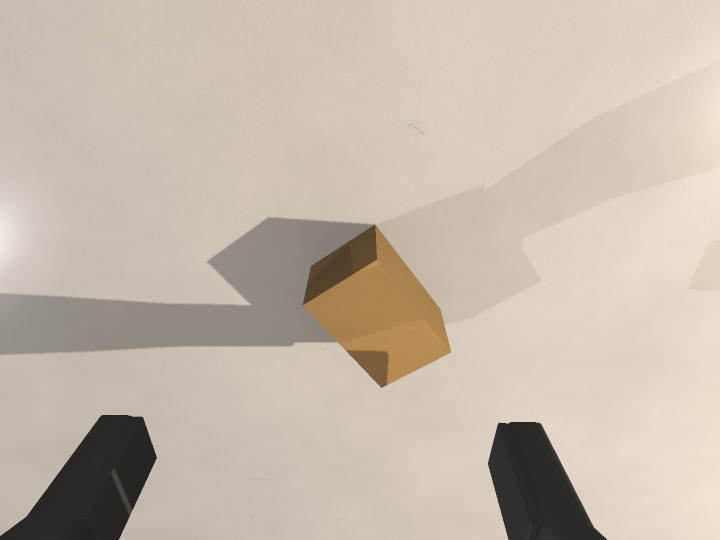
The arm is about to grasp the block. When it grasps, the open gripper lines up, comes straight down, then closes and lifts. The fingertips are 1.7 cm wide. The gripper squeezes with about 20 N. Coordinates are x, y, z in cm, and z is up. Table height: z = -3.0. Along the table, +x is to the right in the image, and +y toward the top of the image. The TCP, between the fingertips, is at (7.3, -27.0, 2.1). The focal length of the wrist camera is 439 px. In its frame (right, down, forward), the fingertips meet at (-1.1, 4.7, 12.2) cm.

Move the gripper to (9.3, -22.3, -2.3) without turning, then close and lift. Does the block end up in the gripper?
No

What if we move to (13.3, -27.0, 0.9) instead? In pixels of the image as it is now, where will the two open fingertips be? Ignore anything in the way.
(366, 403) and (680, 408)

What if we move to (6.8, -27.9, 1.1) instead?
(153, 427) and (461, 432)

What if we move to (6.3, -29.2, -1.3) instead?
(174, 398) and (430, 402)

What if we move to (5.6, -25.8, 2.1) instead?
(76, 406) and (434, 412)
